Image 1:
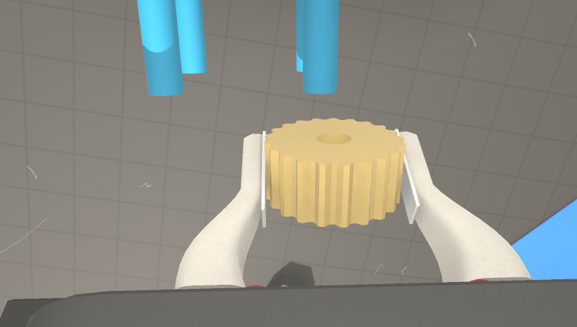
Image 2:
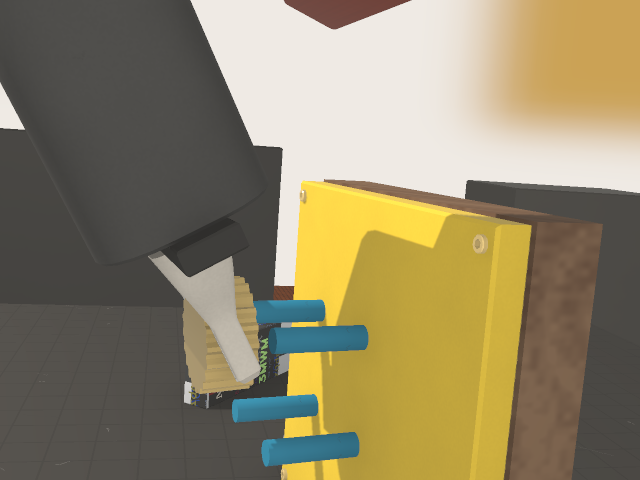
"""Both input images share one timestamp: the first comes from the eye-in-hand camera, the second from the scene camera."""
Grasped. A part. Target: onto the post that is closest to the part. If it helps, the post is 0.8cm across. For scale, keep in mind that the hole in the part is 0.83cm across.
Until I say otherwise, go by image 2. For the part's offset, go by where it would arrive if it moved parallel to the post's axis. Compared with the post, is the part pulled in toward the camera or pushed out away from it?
Pulled in

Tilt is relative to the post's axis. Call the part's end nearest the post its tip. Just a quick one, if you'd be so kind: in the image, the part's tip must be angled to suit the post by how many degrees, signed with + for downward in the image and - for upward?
+3°

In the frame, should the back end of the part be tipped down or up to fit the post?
up

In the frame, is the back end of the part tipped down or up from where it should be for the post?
down

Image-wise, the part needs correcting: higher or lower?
Lower

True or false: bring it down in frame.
True

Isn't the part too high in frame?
Yes
